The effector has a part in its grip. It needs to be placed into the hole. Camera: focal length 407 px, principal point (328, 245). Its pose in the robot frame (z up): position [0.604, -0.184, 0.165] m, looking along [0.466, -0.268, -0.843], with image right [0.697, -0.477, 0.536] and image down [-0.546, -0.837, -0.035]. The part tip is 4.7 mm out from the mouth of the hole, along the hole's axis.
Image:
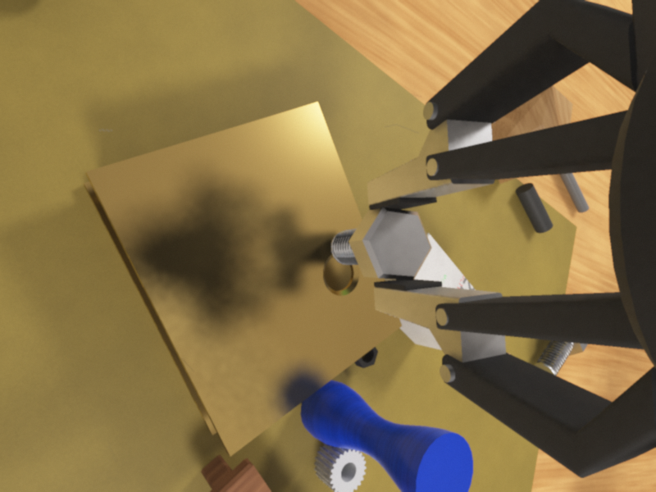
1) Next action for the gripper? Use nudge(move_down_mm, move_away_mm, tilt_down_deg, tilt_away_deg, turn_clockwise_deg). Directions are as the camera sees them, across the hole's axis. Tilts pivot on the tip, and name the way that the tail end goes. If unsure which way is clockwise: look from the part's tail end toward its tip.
nudge(11.9, 0.6, 0, 10, 0)

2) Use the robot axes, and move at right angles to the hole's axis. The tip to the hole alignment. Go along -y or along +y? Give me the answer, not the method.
-y

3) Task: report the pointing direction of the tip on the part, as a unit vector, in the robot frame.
[0.15, -0.09, -0.98]

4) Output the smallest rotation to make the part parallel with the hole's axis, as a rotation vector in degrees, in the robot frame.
[5, 9, 0]

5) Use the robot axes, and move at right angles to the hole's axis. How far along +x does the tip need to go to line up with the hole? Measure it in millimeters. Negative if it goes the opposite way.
-6

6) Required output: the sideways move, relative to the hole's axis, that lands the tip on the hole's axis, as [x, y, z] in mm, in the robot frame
[-6.1, -10.2, 0.0]
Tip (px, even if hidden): (346, 247)
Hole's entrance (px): (341, 273)
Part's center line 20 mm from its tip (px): (366, 246)
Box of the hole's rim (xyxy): [326, 255, 356, 291]
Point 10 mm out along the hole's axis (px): (354, 274)
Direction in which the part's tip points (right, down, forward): [-0.38, 0.03, 0.93]
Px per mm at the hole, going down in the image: 2.2
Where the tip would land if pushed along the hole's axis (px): (340, 247)
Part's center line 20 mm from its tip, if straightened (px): (374, 246)
